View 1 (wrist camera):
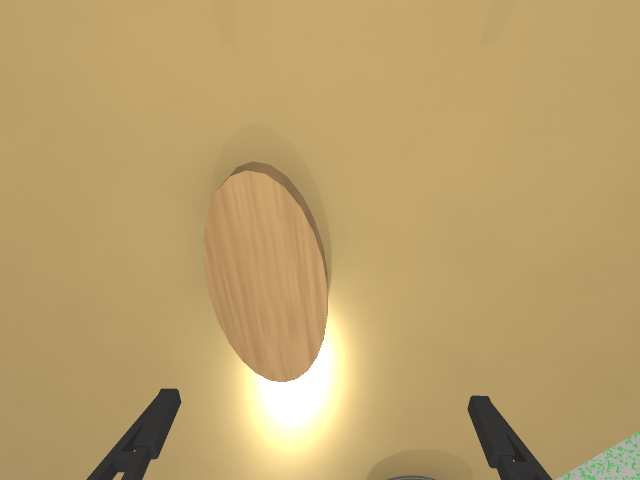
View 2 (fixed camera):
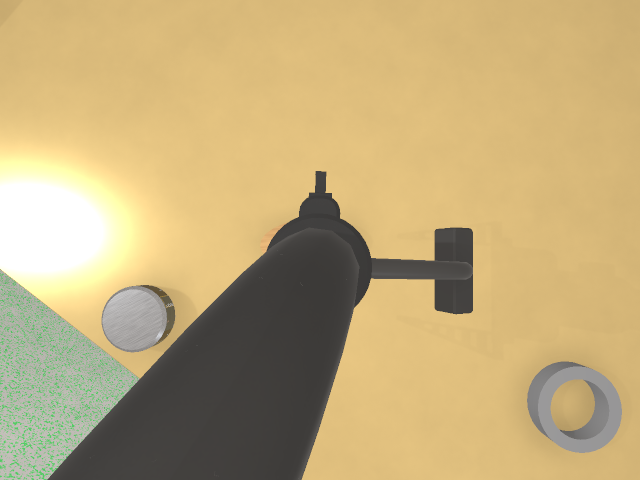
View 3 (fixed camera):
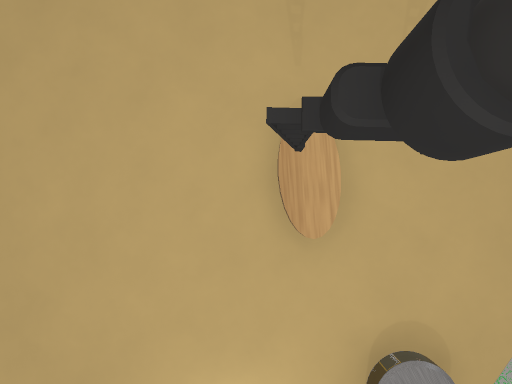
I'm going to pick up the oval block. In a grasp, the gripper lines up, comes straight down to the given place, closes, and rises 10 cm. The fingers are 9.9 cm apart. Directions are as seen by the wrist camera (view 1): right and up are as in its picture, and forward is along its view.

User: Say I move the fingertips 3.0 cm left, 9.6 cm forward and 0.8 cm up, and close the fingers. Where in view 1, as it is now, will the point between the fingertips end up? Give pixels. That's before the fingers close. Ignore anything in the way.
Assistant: (272, 318)

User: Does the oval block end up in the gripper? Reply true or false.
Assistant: true

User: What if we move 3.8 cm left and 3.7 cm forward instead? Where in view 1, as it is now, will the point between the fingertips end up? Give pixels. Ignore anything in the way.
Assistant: (236, 363)

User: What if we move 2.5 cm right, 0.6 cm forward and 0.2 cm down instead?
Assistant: (393, 395)
